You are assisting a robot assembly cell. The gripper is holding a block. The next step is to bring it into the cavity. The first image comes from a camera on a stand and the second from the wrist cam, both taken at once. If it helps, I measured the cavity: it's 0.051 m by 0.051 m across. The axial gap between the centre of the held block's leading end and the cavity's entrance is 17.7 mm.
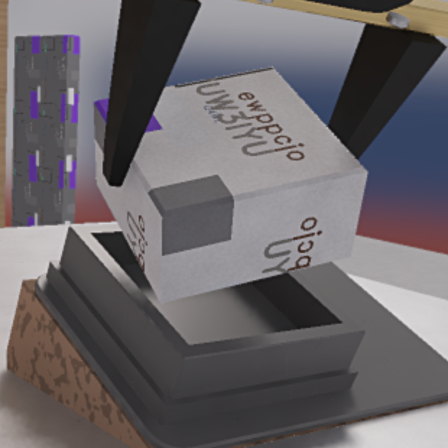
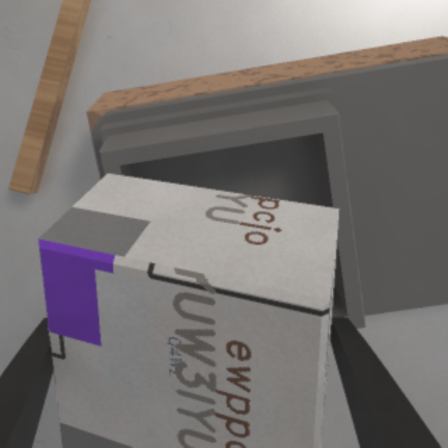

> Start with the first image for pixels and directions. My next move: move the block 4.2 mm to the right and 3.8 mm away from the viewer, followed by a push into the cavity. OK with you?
No. Swing the block's back end 12 degrees to the right and 14 degrees away from the viewer, pivoting on its leading end. Turn it 10 degrees anticlockwise, as seen from its back end. Then make that move, and slide it straight in.
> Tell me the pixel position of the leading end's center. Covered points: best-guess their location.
(217, 221)
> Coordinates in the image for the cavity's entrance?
(214, 277)
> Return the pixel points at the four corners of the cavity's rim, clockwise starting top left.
(90, 233), (235, 224), (343, 323), (189, 344)
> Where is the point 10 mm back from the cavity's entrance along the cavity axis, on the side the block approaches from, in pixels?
(226, 245)
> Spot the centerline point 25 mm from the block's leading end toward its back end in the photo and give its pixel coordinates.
(223, 139)
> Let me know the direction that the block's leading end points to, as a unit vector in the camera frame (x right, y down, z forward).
[0.02, 0.73, 0.68]
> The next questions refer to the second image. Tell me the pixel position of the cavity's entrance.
(236, 242)
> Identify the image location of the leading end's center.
(216, 287)
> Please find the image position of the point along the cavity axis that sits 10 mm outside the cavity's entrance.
(239, 265)
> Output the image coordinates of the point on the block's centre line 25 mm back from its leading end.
(176, 383)
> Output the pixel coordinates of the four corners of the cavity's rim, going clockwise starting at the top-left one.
(119, 165), (323, 132), (347, 316), (157, 343)
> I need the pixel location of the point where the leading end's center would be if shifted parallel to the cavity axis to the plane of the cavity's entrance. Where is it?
(214, 245)
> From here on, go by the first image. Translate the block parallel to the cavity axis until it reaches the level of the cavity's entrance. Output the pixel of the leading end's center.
(197, 278)
